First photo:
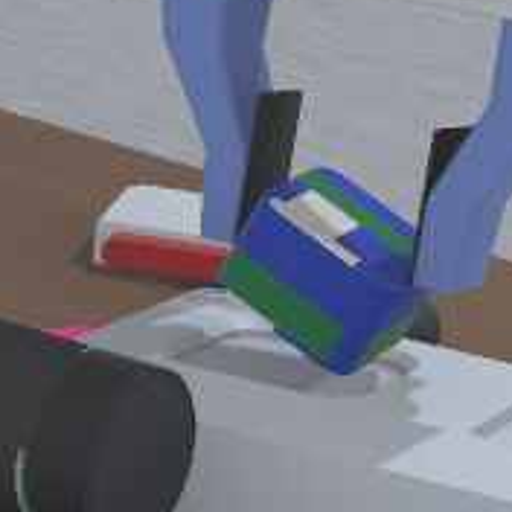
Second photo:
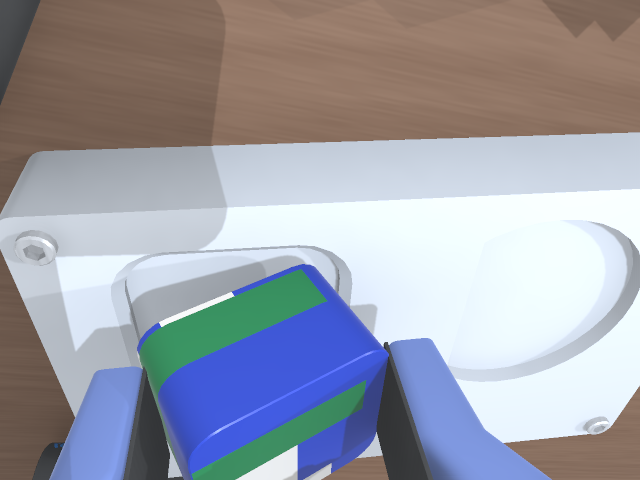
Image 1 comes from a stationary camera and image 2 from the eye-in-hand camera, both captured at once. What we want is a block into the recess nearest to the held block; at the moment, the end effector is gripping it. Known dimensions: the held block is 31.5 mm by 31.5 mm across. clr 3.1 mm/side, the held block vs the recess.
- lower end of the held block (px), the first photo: x=307, y=312
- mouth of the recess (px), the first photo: x=292, y=356
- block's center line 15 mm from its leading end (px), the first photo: x=345, y=249
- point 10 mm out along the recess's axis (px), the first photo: x=298, y=304
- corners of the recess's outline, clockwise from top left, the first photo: x=157, y=353, x=245, y=315, x=423, y=358, x=341, y=399
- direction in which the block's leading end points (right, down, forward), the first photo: [-0.47, 0.77, 0.42]
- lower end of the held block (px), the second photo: x=239, y=352
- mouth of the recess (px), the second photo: x=238, y=332
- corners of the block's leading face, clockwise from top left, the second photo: x=129, y=332, x=319, y=254, x=315, y=366, x=166, y=442
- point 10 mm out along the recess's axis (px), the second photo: x=239, y=376
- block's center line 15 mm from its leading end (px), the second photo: x=281, y=421
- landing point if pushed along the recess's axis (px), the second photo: x=238, y=318
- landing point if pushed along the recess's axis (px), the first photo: x=302, y=352
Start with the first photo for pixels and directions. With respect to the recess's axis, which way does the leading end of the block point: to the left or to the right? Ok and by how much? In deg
21.7 degrees left
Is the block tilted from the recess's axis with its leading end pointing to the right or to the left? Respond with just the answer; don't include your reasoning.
left
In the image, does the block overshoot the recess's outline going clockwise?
No.
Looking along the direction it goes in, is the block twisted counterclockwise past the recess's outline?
Yes.
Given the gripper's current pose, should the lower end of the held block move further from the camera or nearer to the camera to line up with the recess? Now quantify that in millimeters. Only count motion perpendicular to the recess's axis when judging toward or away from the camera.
3.5 mm nearer
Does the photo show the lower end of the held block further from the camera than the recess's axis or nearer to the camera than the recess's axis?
further
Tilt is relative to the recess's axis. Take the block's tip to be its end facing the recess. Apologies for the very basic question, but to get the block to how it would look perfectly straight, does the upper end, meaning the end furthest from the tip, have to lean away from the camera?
Yes
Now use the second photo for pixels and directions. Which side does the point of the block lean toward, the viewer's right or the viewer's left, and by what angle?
The viewer's left, 24.4°
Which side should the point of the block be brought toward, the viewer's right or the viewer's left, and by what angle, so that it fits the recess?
The viewer's right, 24.4°
